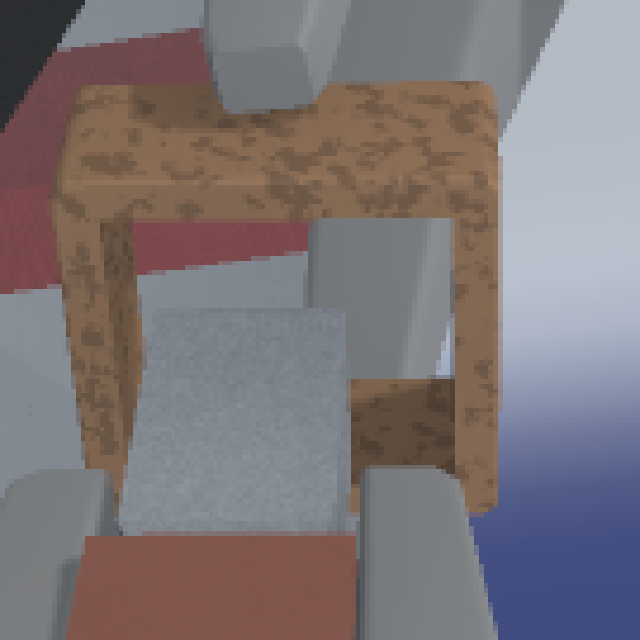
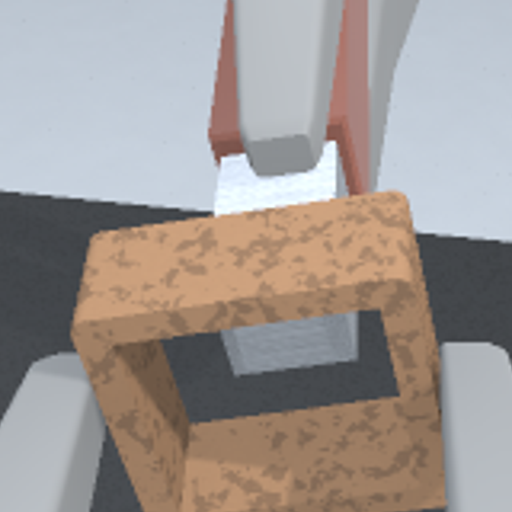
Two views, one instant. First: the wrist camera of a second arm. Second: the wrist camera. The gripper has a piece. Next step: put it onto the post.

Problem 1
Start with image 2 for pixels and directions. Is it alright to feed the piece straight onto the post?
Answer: Yes. It's lined up and straight, so push it straight on.
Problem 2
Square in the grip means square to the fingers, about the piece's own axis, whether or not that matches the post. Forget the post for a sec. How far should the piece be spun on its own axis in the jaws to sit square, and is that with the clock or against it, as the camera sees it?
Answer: 8 degrees with the clock
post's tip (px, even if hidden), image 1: x=256, y=366
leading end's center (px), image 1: x=284, y=359
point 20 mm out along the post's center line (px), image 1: x=273, y=210
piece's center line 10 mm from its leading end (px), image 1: x=291, y=276
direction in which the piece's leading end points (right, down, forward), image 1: [0.00, 0.57, -0.82]
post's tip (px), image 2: x=281, y=336
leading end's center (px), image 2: x=278, y=327
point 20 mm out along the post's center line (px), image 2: x=272, y=487
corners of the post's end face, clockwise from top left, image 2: x=227, y=309, x=317, y=297, x=334, y=362, x=247, y=373
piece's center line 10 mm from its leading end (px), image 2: x=274, y=398
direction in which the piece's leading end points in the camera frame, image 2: [-0.02, -0.61, 0.79]
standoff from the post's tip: 1 mm
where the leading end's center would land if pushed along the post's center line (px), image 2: x=278, y=322
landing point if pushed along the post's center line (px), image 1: x=284, y=365
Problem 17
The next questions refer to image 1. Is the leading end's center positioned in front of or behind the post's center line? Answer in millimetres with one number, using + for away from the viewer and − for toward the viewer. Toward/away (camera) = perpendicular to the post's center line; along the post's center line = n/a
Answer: 0
